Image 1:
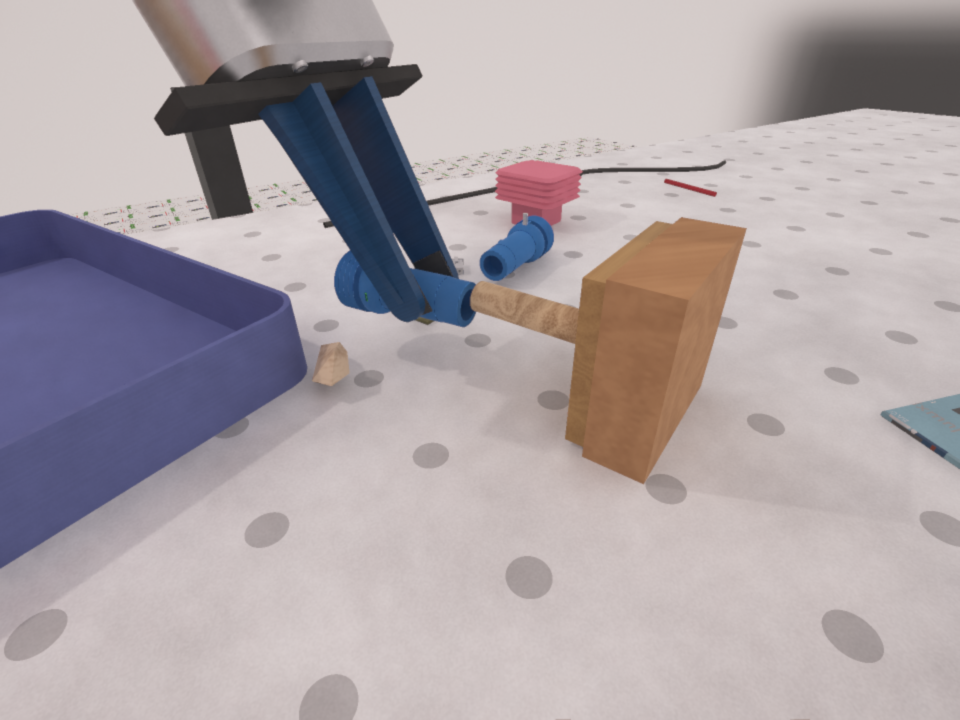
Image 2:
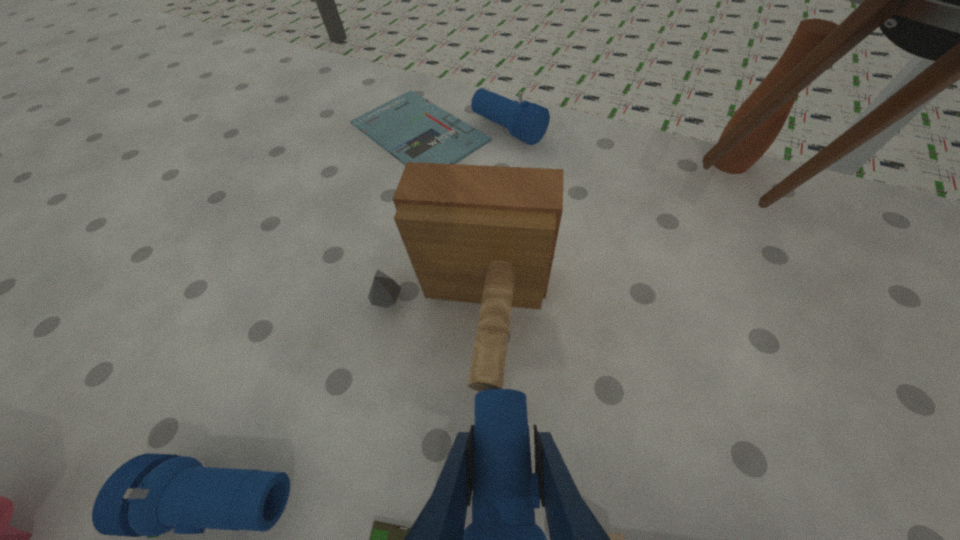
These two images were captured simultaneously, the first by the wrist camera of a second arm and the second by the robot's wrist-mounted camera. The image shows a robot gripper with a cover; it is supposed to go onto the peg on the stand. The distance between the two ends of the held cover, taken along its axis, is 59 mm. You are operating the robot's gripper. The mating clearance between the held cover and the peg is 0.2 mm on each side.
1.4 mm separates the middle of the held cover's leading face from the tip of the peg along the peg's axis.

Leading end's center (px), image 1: (468, 305)
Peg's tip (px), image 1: (479, 296)
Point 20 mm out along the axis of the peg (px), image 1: (441, 284)
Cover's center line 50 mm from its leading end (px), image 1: (369, 281)
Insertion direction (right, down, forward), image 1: [0.81, 0.31, -0.49]
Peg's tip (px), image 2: (485, 388)
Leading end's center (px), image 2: (500, 395)
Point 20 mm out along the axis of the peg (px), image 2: (476, 449)
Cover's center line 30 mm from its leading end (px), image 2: (502, 494)
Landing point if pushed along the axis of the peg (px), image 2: (500, 391)
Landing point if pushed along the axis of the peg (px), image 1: (471, 305)
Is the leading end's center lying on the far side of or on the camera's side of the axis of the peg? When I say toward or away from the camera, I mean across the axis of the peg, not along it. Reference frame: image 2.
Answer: Far side
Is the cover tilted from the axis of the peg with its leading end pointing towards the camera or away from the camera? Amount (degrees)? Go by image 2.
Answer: Away, 0.7 degrees
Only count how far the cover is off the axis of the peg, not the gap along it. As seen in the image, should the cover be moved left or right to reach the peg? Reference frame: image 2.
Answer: Left
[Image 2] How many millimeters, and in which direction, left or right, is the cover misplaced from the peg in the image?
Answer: 6 mm, right
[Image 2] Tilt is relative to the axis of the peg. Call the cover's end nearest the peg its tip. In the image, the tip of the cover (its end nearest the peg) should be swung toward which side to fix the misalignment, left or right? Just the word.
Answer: right
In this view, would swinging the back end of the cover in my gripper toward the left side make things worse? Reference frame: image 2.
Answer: No
